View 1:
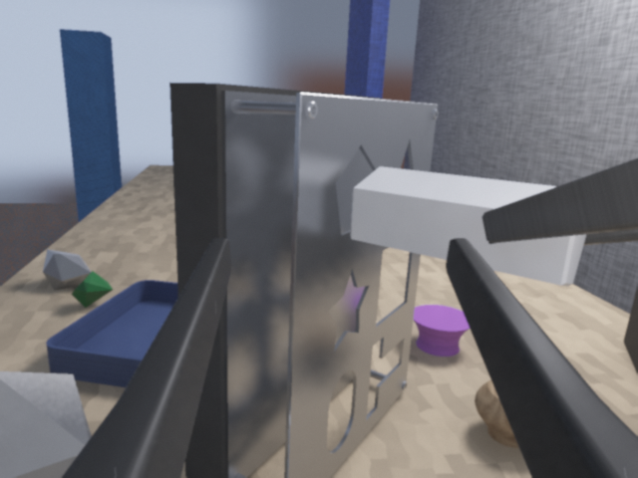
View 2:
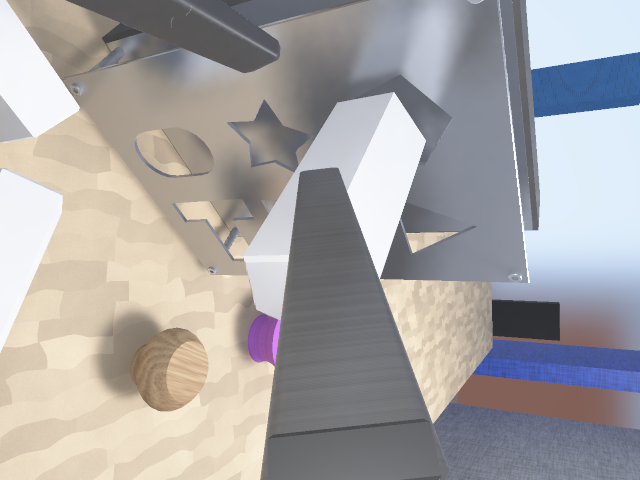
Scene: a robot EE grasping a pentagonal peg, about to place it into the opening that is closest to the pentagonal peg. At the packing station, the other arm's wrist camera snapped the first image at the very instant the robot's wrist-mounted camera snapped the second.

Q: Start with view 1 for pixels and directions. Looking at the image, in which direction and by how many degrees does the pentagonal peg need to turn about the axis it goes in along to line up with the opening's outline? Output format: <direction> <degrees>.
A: counterclockwise 17
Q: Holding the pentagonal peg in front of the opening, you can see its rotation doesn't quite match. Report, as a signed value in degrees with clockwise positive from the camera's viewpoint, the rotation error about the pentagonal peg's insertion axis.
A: +17 degrees
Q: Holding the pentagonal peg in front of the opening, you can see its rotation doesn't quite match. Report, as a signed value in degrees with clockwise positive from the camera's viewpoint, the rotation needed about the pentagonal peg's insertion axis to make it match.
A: -17 degrees
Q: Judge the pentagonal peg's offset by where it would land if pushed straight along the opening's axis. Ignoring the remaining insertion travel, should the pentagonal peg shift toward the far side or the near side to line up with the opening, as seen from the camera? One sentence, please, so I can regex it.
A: It should shift toward the far side.
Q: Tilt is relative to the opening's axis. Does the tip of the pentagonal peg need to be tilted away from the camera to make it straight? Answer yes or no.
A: no
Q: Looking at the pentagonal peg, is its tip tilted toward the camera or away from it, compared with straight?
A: away
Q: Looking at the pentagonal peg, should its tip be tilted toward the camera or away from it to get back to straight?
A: toward
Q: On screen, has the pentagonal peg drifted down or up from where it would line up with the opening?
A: Down
